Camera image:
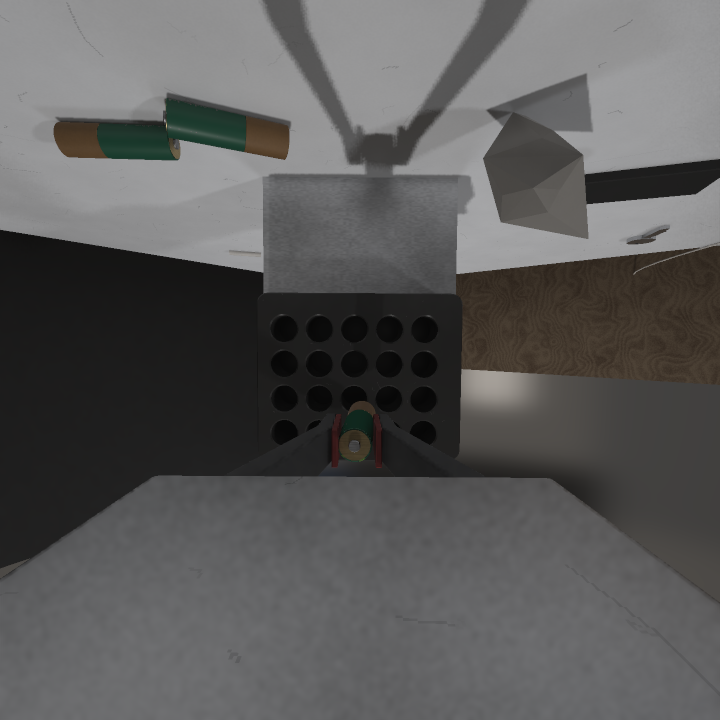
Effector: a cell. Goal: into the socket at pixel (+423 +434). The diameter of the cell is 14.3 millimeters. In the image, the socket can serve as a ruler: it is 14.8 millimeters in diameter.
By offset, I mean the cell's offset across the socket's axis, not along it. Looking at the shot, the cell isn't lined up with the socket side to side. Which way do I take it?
Right
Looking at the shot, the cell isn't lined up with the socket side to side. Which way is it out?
Left
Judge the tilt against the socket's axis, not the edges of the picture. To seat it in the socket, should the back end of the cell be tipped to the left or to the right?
right
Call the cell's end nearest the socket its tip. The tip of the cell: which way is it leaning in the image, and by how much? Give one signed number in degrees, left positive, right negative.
-4°
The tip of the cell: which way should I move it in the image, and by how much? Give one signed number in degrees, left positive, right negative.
4°
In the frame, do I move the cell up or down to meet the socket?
down
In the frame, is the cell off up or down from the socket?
up
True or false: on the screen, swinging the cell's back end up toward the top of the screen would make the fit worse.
False
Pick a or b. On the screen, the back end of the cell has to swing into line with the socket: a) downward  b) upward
b
